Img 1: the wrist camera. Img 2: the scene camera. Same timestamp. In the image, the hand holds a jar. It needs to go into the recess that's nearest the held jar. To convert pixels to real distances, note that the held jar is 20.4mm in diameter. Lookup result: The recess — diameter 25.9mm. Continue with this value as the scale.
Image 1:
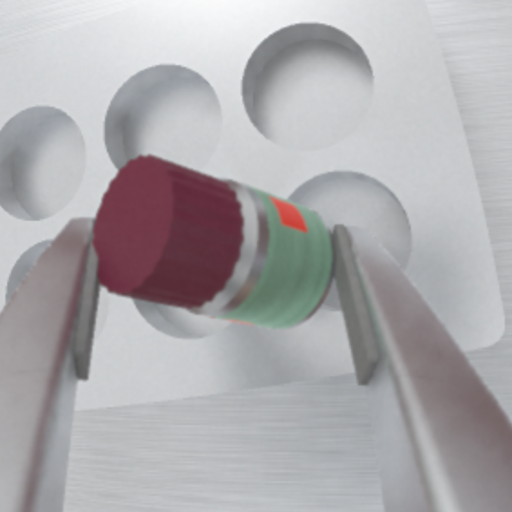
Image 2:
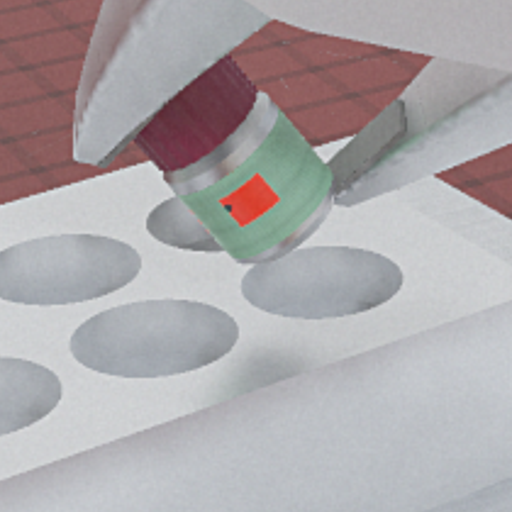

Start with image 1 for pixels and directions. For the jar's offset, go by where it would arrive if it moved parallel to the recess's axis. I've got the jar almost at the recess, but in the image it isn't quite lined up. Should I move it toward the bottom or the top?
top
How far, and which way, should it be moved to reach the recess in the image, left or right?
6.4 mm right
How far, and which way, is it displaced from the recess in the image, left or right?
6.4 mm left
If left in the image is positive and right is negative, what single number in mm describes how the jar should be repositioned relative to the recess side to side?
-6.4 mm
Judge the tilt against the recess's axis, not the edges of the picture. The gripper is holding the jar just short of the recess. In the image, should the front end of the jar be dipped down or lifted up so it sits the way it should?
up
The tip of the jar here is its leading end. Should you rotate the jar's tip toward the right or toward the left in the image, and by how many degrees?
Toward the left, 32°
